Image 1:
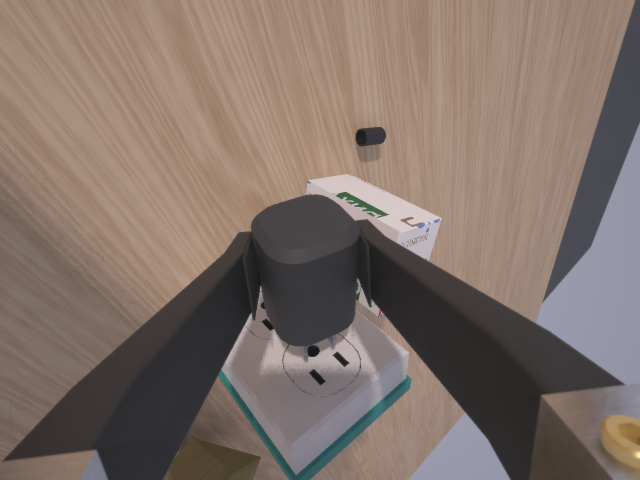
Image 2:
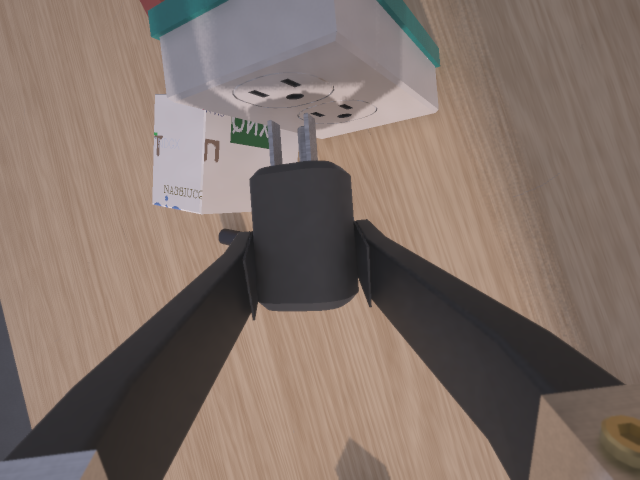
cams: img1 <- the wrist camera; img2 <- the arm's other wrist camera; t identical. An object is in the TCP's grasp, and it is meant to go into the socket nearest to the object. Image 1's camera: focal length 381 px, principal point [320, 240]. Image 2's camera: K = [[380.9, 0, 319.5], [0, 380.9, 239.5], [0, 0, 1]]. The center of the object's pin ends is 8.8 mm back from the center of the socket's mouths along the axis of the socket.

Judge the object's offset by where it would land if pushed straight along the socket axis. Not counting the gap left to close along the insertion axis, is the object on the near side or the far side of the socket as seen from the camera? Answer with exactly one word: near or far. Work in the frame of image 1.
far
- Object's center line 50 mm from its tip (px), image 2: [307, 270]
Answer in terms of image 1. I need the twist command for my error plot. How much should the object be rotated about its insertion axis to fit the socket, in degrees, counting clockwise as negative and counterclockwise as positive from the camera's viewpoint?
12°
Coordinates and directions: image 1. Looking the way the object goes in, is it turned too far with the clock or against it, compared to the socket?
With it
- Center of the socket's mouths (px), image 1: [321, 359]
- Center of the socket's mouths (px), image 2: [284, 92]
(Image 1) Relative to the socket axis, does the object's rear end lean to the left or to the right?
Right
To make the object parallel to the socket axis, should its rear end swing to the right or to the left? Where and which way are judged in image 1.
Left
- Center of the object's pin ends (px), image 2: [297, 122]
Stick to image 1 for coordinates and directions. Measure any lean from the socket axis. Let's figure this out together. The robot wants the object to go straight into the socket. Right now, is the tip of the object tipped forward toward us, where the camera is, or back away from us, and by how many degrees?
Back away from us, 3 degrees.
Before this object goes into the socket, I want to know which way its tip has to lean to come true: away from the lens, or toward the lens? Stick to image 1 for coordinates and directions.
Toward the lens
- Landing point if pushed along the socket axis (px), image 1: [312, 351]
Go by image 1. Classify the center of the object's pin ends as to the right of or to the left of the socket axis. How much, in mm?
Left, 3.2 mm
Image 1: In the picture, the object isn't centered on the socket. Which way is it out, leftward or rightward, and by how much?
Leftward, 3.2 mm
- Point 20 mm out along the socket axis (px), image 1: [318, 328]
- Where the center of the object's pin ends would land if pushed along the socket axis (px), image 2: [294, 96]
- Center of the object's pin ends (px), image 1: [311, 337]
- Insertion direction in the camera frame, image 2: [-0.10, -0.99, -0.05]
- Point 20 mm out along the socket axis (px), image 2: [291, 154]
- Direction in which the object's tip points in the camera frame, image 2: [-0.07, -1.00, 0.00]
